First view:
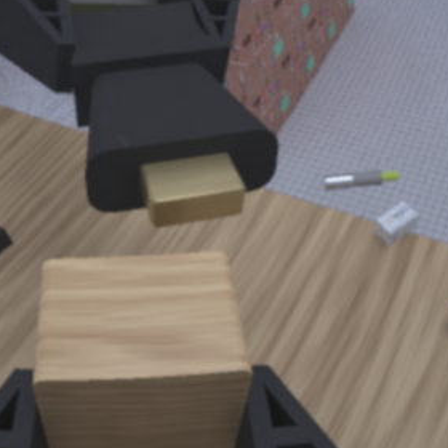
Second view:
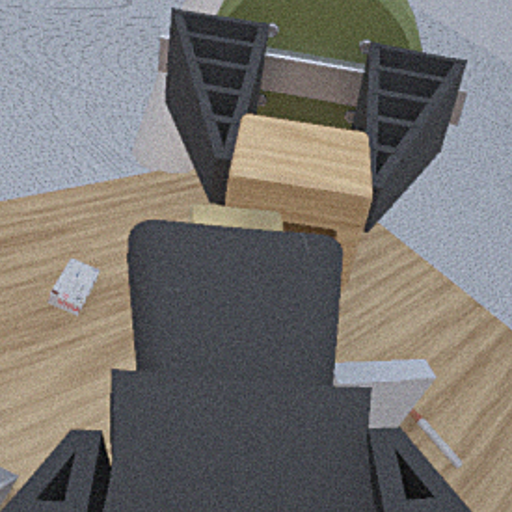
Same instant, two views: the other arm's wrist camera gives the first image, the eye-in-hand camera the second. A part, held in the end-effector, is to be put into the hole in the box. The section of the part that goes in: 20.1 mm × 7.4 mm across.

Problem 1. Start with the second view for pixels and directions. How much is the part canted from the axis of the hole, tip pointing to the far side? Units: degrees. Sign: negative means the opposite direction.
-1

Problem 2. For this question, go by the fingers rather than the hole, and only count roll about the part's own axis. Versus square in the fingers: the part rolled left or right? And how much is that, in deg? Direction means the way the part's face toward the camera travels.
Right, 8°

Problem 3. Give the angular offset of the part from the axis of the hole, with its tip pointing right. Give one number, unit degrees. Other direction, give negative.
-7

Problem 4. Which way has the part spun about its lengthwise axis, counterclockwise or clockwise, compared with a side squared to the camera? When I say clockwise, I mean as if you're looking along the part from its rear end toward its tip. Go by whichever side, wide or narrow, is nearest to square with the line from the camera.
Clockwise

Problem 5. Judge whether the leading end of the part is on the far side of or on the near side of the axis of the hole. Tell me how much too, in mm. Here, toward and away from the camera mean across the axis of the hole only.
Near side, 13.8 mm

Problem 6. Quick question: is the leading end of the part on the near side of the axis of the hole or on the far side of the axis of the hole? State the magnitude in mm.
Near side, 13.8 mm
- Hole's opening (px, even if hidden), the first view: (133, 307)
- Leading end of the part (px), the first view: (199, 208)
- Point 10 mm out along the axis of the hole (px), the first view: (131, 271)
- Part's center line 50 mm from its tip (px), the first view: (150, 90)
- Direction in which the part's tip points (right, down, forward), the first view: [0.15, 0.51, -0.84]
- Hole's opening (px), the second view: (293, 236)
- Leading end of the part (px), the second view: (234, 220)
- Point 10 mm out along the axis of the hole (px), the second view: (290, 262)
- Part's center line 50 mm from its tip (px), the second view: (235, 409)
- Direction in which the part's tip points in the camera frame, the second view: [0.03, -0.53, 0.85]
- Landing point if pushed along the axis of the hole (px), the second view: (241, 183)
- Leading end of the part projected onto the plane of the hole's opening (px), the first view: (209, 258)
